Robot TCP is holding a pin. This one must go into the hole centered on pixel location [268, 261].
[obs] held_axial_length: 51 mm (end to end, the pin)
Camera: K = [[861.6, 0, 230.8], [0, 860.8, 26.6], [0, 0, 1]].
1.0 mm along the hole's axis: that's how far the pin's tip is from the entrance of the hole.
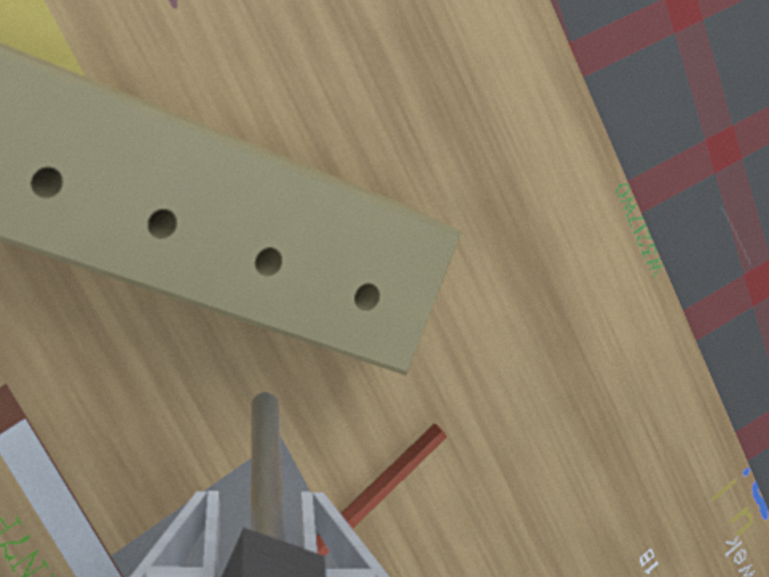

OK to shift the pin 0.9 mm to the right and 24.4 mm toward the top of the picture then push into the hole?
Not yet. Swing the pin's rear end 18.2 deg to the right and 8.8 deg toward the top of the picture, pivoting on its tip. Then make that move, and guide it straight in.
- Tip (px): (265, 404)
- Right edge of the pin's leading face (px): (279, 405)
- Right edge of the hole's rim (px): (282, 260)
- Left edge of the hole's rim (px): (254, 263)
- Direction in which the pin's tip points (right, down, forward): [0.03, -0.20, 0.98]
